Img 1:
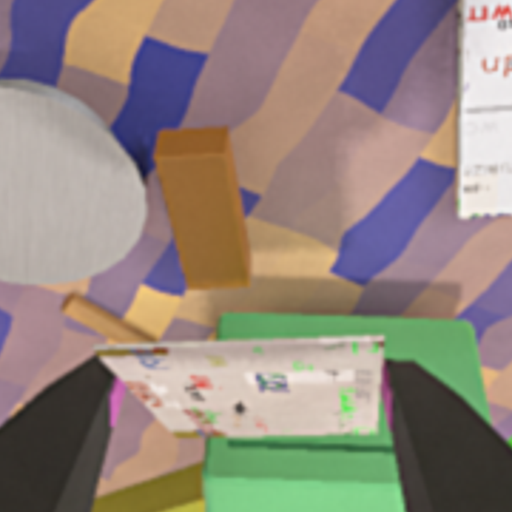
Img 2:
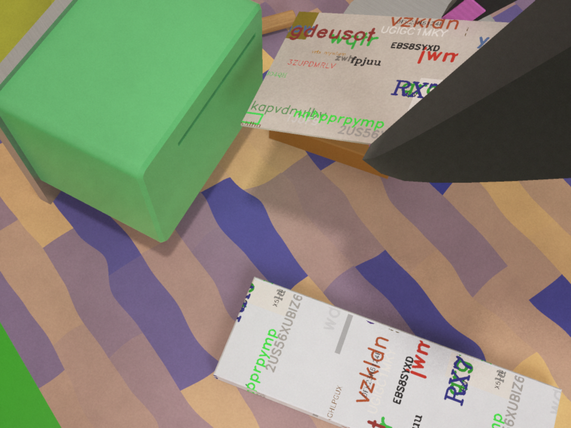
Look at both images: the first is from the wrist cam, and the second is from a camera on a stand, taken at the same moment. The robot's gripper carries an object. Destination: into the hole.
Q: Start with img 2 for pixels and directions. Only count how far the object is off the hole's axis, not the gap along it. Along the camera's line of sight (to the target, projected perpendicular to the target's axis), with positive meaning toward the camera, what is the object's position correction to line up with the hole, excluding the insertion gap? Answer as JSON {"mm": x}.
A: {"mm": 3}
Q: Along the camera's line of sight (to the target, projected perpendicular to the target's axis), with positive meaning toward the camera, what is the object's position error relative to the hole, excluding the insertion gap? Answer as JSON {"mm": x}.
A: {"mm": -3}
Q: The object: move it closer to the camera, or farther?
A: Closer
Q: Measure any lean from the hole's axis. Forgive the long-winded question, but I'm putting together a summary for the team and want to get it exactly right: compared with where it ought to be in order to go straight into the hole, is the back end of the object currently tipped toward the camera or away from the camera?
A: Toward
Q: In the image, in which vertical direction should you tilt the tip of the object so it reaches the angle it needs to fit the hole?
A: Up
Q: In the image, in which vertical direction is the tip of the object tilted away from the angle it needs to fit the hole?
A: Down
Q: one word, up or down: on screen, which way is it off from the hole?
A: up
